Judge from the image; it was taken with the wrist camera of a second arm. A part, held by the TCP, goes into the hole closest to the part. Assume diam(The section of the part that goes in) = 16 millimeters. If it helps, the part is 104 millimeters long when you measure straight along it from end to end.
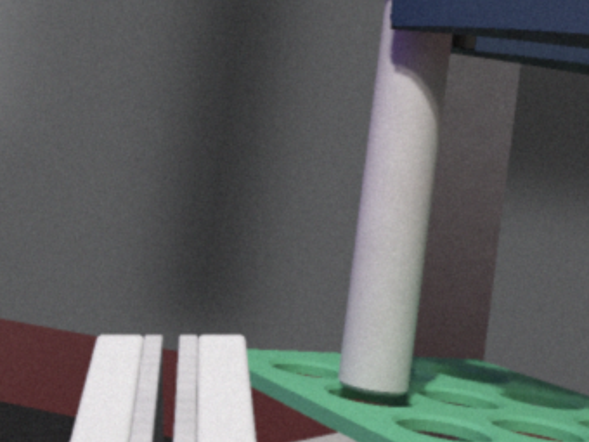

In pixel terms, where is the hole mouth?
[370, 394]
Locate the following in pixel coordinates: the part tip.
[372, 387]
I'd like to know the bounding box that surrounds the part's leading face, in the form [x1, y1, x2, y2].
[340, 380, 404, 395]
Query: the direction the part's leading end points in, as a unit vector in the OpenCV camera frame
[-0.13, 0.99, -0.01]
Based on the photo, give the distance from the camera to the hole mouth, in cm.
23.6 cm
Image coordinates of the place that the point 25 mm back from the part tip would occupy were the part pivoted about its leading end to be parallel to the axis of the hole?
[385, 279]
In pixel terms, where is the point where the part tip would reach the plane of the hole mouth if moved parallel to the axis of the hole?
[371, 393]
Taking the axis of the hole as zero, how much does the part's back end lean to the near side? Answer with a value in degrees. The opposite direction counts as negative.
0
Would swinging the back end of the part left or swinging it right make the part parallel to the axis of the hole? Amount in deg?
0°
